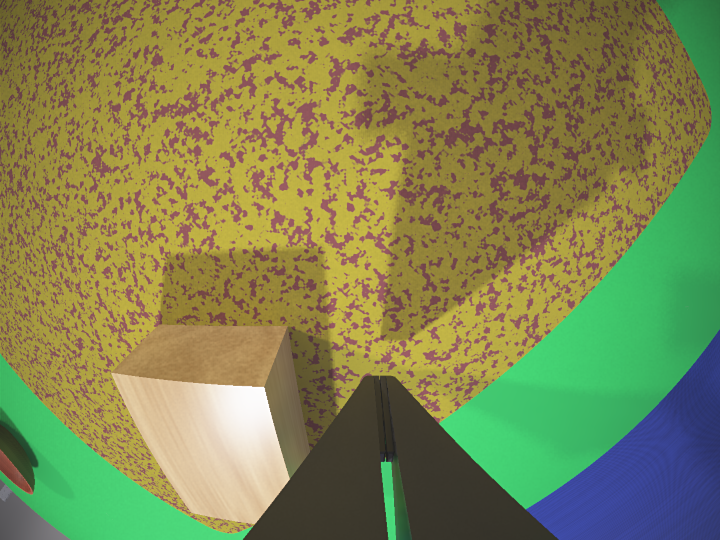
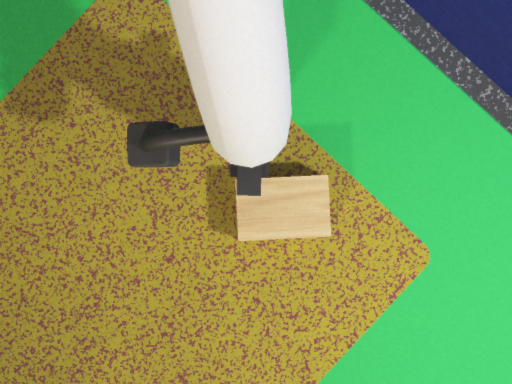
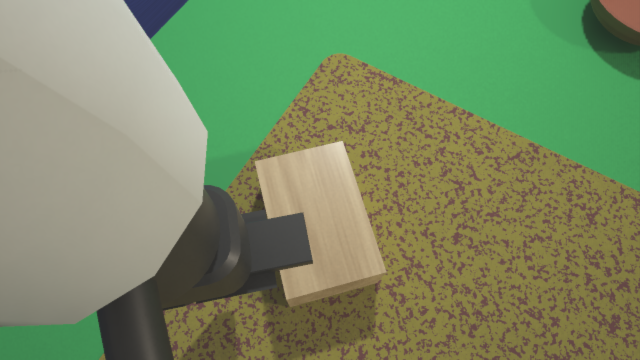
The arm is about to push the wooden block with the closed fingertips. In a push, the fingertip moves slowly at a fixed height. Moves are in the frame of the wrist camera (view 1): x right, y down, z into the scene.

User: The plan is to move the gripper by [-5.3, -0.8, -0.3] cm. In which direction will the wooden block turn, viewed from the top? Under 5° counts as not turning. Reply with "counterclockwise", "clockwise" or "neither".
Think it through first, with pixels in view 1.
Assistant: The push goes from [379, 379] to [230, 355].
In view 1, it goes mostly left.
The center of mass is at [229, 436]. Projected to the push's height, it's at [232, 428].
The push's line passes above the center of mass.
Pushing left, above the center of mass, turns it counterclockwise.
Answer: counterclockwise

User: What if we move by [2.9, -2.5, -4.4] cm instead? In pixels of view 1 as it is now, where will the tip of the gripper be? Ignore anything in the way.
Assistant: [517, 330]

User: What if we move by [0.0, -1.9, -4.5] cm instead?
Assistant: [392, 364]
